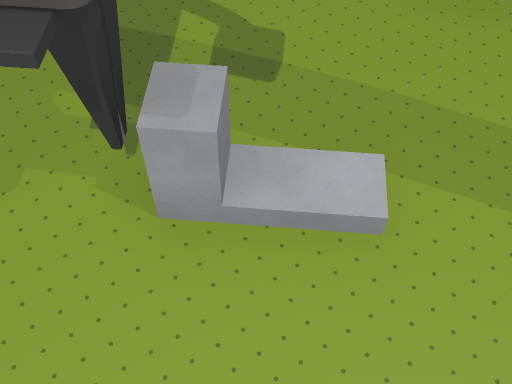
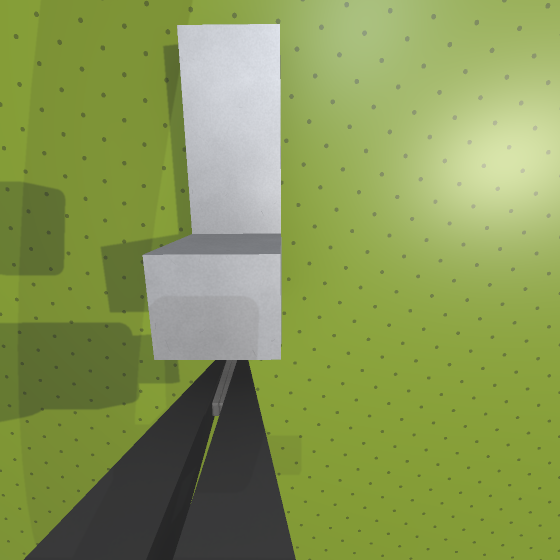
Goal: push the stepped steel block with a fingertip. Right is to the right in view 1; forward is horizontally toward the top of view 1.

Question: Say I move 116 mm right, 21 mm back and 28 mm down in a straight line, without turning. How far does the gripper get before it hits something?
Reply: About 15 mm
